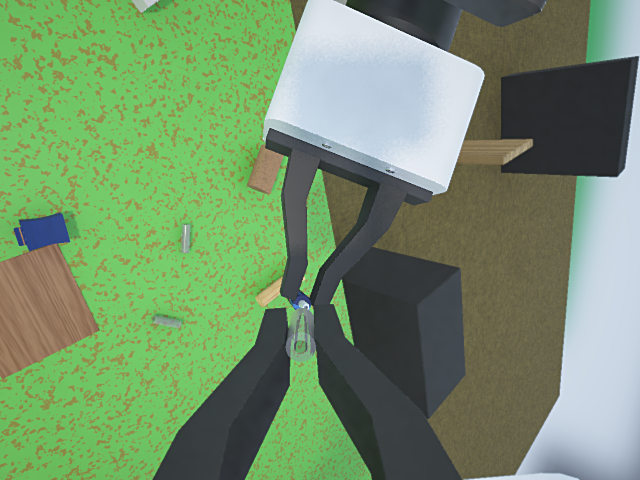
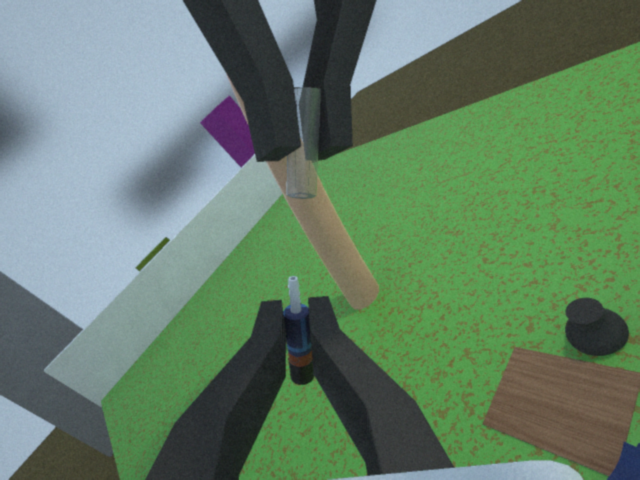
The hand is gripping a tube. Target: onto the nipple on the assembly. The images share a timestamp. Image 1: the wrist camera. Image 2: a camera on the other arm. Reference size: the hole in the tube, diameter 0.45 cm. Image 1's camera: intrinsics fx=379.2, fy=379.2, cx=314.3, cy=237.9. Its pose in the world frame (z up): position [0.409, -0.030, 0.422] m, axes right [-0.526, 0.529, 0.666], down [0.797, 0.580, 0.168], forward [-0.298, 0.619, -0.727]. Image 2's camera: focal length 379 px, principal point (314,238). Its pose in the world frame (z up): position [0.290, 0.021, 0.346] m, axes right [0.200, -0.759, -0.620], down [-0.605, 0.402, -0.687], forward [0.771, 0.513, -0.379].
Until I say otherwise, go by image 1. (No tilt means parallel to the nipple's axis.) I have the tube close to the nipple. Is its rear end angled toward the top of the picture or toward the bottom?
Bottom
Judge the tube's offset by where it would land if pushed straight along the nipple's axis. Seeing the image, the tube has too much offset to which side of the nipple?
The left
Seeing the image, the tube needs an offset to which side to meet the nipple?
The right
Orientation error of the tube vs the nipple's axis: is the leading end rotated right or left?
right
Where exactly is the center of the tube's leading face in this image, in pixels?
(302,319)
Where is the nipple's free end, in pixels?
(305,307)
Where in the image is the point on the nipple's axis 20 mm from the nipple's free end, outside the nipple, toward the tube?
(312,314)
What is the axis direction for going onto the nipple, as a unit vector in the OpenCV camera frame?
[-0.16, 0.04, 0.99]
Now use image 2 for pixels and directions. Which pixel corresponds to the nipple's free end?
(293,278)
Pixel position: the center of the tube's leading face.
(301,195)
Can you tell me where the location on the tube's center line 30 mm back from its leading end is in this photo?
(304,97)
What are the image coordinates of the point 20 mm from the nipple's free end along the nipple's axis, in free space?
(288,227)
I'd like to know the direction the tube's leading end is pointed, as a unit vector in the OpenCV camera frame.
[-0.04, 0.95, 0.32]
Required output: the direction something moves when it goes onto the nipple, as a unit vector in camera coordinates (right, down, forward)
[0.06, 0.89, 0.45]
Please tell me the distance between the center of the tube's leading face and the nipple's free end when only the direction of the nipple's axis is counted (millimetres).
30 mm
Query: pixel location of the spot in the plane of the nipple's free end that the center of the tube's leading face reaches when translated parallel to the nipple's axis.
(307,274)
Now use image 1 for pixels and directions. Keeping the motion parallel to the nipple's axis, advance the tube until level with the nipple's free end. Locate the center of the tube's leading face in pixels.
(294,308)
